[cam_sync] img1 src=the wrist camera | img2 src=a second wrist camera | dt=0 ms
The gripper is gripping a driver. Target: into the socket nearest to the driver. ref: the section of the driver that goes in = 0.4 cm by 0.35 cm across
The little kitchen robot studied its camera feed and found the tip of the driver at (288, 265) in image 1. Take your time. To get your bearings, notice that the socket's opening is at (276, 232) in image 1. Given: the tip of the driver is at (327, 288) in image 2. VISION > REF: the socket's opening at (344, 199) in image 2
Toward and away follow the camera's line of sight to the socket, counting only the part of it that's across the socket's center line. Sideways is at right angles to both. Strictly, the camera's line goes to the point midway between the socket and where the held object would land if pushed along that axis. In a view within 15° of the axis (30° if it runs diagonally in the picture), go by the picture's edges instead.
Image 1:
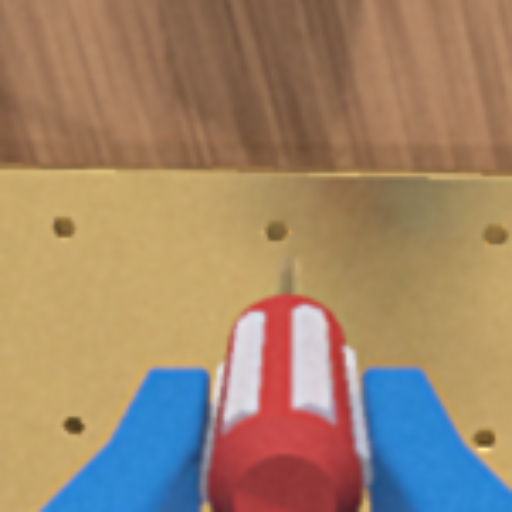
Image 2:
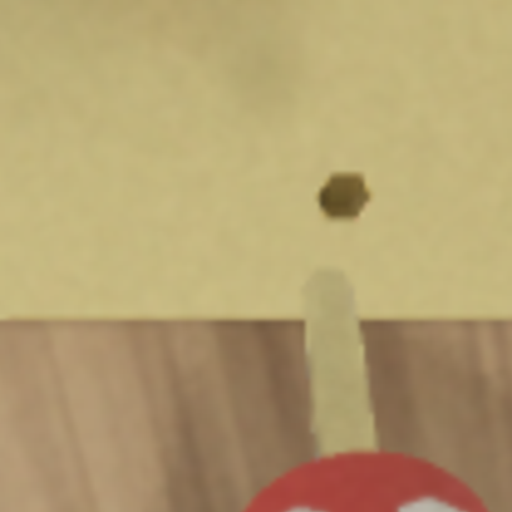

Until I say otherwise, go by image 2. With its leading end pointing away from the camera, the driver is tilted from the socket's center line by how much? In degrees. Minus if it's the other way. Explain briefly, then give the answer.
If it were straight, the driver would be seen about 26° from end-on
It's seen about 22° from end-on
Its tail end leans 26 - 22 = 4° towards the camera, so its leading end points away from the camera
=> +4
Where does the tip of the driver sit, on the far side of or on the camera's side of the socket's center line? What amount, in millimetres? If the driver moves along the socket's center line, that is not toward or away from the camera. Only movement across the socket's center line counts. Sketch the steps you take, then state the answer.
Leading end at (327, 288), socket at (344, 199)
Gap along the axis ≈ 21.8 mm
Pushed straight in, it lands at (297, 179)
Its miss has a component of 34.0 px towards the camera
Scale that way ≈ 11.07 px/mm
Offset = 34.0 / 11.07 = 3.1 mm
=> 3.1 mm to the camera's side
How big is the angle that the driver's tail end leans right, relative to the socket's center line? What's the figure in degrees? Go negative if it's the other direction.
-3
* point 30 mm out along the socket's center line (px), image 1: (260, 264)
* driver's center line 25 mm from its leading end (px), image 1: (287, 307)
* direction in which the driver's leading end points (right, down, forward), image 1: [0.01, -0.33, 0.94]
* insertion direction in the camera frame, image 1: [0.08, -0.28, 0.96]
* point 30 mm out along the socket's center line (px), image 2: (394, 358)
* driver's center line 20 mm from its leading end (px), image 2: (340, 396)
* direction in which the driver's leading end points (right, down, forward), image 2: [0.11, -0.53, 0.84]
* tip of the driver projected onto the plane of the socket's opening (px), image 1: (297, 241)
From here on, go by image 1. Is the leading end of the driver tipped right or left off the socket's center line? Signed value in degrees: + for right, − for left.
-4
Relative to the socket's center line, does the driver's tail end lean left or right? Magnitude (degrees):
4 degrees right
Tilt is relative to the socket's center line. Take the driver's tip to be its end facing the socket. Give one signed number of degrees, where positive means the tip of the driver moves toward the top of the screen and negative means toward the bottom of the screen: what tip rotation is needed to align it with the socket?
-3
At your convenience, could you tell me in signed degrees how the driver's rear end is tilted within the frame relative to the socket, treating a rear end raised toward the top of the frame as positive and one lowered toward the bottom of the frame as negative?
-3°
